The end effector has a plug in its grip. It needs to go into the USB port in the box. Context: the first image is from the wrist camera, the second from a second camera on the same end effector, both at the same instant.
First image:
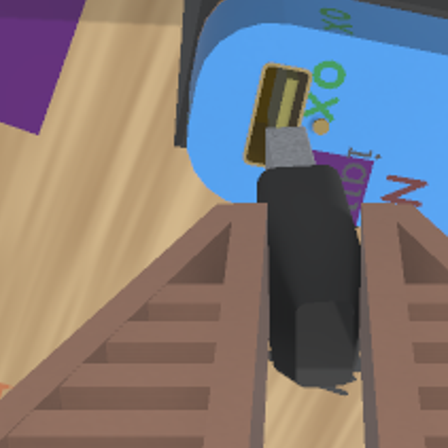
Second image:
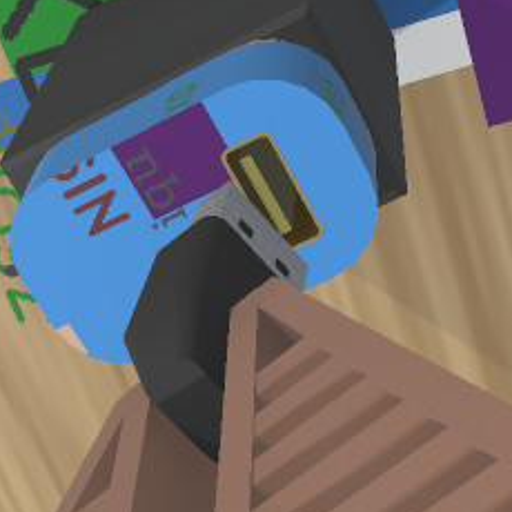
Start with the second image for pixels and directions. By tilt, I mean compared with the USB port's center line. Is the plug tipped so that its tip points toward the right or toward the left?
Its tip points toward the right.
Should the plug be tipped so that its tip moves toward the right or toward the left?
Its tip should move toward the left.
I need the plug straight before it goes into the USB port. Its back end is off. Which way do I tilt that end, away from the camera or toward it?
Toward the camera.
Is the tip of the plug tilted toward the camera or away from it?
toward
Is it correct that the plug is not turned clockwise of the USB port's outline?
Yes
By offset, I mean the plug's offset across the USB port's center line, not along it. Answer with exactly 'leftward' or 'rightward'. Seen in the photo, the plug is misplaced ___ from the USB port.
leftward
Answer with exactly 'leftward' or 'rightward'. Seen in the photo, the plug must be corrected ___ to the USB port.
rightward
